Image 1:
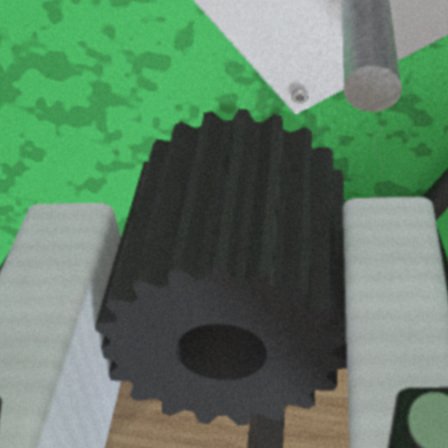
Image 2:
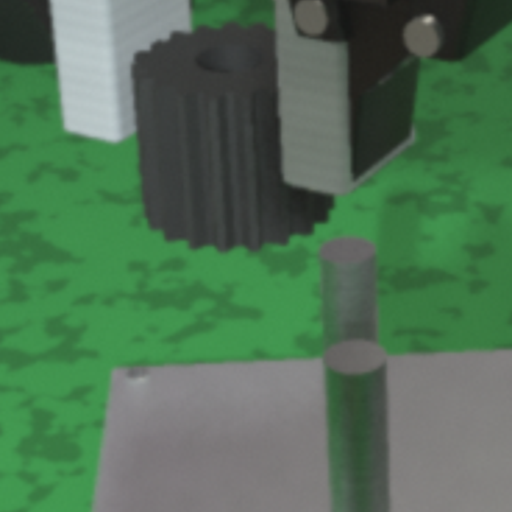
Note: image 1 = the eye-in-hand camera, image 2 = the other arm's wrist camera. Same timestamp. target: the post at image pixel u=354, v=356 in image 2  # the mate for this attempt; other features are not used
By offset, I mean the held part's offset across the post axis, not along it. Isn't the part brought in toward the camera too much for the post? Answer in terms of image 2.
No

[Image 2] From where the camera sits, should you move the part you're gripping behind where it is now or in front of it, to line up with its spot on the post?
In front

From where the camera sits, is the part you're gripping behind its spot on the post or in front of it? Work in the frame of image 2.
Behind

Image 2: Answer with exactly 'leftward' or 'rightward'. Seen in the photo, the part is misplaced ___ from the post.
leftward

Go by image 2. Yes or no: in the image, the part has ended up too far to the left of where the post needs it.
Yes

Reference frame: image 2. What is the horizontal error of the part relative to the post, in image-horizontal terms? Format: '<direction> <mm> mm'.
left 15 mm
